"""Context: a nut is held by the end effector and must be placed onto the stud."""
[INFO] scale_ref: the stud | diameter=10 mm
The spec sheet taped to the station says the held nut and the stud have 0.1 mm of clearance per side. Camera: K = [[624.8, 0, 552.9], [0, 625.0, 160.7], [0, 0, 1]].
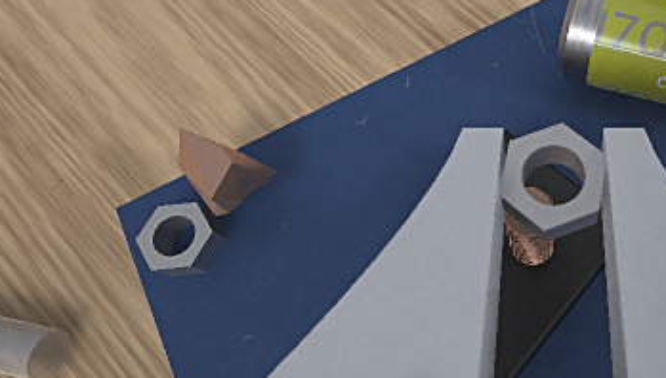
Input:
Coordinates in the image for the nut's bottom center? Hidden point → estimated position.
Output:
[553, 191]
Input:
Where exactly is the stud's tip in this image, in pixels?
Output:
[528, 211]
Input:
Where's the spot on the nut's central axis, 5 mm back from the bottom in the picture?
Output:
[553, 181]
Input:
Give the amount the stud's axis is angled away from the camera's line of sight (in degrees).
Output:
16°
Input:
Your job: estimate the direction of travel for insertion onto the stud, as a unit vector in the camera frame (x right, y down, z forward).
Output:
[0.00, 0.35, 0.94]
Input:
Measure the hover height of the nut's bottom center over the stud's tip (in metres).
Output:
0.009 m
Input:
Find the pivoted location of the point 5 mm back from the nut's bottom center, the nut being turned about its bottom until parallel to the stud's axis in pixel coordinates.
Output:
[553, 181]
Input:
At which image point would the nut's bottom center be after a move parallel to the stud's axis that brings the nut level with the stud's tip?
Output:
[553, 206]
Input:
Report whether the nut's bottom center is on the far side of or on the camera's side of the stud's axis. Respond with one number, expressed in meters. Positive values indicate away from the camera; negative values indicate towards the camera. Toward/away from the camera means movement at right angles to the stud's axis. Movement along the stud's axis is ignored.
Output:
0.001
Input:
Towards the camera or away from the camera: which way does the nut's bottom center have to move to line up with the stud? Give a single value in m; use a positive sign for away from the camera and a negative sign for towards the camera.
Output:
-0.001
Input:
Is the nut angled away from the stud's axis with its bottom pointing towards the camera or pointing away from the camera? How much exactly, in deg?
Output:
0°
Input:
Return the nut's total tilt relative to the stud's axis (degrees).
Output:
0°
